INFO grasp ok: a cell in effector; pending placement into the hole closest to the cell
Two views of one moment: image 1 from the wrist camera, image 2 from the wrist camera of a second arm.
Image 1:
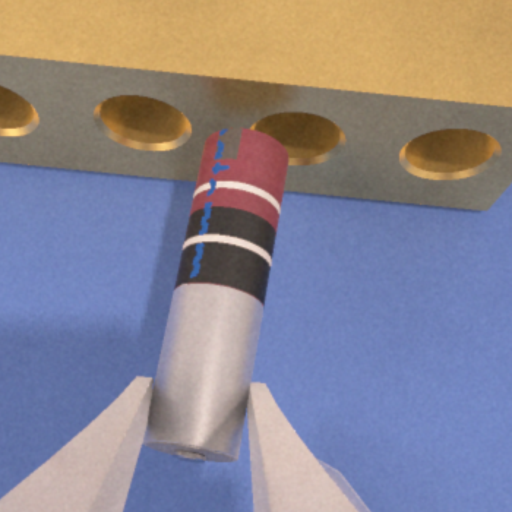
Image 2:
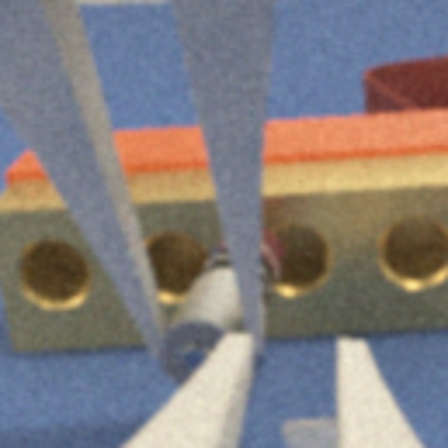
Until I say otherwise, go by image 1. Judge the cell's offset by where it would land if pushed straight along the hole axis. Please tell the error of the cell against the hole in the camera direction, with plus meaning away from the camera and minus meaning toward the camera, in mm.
-5.4 mm

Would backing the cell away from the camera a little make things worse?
No

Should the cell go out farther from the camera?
Yes

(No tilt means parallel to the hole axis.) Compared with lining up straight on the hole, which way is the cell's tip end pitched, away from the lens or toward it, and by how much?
Away from the lens, 2°

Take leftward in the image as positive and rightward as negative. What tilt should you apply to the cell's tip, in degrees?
5°

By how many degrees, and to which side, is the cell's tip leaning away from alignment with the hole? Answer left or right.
5 degrees, right

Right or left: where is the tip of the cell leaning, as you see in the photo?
right

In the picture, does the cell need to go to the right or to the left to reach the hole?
It needs to go to the right.
